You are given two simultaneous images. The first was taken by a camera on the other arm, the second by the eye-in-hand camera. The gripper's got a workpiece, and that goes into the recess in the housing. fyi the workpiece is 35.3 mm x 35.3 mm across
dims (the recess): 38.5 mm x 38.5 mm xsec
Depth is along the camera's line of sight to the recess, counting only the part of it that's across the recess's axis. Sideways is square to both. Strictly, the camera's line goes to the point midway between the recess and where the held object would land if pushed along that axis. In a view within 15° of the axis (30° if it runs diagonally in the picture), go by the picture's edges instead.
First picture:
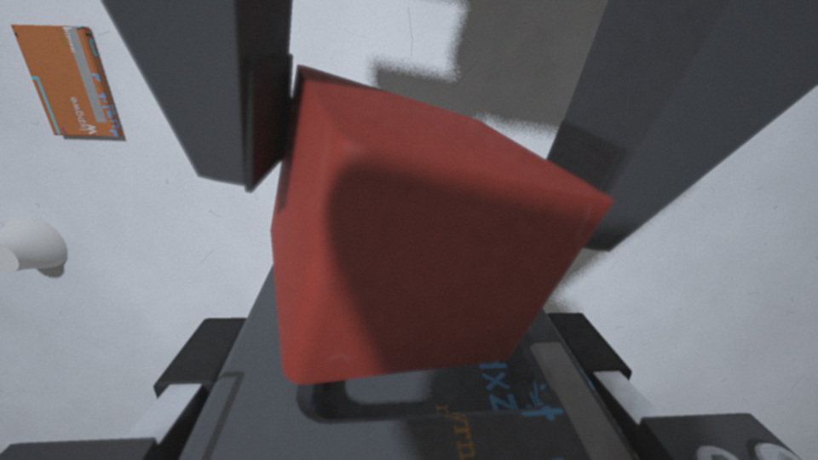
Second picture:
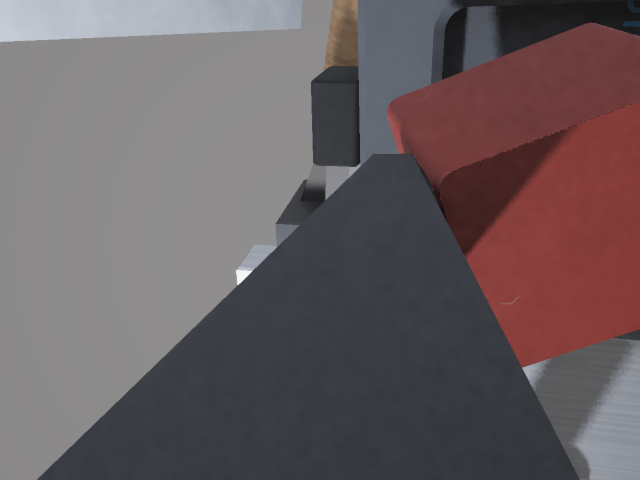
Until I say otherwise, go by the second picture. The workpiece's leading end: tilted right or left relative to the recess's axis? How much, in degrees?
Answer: 13° left

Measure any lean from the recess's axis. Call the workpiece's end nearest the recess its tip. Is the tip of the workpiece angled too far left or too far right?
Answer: Too far left
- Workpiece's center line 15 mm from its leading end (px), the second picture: [548, 197]
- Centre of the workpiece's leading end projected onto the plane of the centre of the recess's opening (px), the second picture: [500, 136]
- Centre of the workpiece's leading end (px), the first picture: [382, 286]

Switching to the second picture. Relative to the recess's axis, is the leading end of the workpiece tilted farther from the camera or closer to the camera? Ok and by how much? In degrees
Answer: 10° closer

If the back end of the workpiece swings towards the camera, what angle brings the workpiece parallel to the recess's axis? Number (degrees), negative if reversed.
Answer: 10
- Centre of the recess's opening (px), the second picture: [545, 117]
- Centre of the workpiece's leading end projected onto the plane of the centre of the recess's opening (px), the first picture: [382, 334]
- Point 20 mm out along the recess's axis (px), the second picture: [569, 156]
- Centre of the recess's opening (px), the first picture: [419, 320]

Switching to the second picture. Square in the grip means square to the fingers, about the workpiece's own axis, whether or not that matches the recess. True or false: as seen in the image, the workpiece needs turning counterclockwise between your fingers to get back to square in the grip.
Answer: False

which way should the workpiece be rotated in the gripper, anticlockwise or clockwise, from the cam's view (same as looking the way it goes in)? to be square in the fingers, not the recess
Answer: clockwise
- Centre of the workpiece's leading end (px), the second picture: [507, 158]
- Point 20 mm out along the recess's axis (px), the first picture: [426, 232]

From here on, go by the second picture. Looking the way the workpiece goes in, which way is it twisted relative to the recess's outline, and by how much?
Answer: Counterclockwise, 17°

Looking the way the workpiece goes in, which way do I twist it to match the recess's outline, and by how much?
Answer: Clockwise, 17°
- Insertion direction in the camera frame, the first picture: [-0.04, 0.88, 0.48]

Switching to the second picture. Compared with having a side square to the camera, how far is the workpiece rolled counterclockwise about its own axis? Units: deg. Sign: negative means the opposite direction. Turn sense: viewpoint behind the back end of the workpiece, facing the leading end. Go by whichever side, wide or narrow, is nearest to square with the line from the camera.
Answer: -29
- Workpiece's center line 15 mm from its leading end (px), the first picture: [409, 212]
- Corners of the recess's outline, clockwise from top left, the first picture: [333, 268], [486, 266], [552, 399], [305, 412]
